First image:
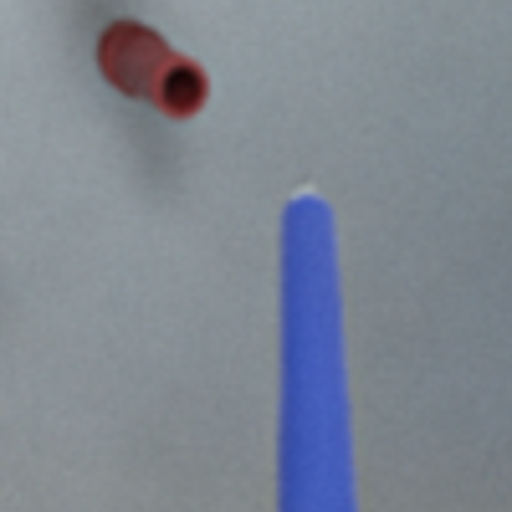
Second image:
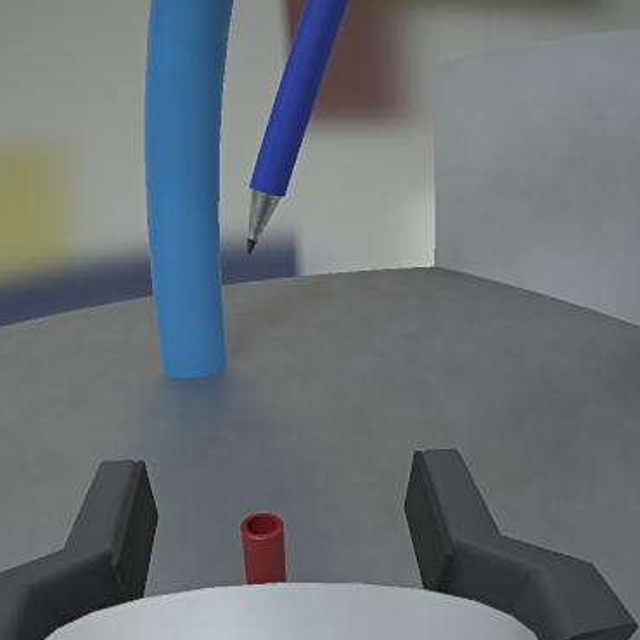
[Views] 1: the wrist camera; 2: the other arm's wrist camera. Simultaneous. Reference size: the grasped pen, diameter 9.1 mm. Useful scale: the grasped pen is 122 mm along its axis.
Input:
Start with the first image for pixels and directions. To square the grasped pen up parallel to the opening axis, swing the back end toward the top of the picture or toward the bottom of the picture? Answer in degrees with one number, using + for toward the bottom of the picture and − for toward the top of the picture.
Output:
-9
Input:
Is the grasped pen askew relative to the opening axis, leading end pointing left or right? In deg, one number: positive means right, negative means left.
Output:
19
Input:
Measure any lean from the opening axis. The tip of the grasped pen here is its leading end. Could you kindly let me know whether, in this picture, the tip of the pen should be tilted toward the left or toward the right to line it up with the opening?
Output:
The tip should be tilted toward the left.
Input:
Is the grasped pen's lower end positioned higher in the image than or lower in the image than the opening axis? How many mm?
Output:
2.2 mm lower
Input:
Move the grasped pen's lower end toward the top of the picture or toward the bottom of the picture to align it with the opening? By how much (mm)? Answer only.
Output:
2.2 mm up
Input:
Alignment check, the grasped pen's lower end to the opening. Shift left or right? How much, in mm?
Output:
0.0 mm
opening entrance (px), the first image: [181, 88]
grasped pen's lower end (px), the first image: [305, 180]
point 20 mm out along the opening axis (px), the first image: [206, 104]
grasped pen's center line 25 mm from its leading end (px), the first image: [308, 244]
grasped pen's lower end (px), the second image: [248, 253]
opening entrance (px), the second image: [262, 524]
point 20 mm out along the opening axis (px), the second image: [257, 469]
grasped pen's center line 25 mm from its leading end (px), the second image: [276, 160]
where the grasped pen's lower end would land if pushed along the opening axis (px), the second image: [267, 521]
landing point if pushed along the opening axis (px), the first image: [182, 99]
